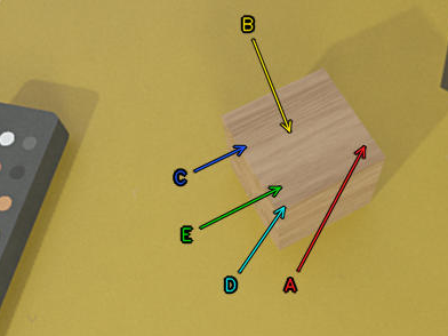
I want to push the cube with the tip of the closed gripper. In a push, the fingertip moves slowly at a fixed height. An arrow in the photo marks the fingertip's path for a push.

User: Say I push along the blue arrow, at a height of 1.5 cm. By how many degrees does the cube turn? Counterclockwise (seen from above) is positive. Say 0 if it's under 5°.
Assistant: -28
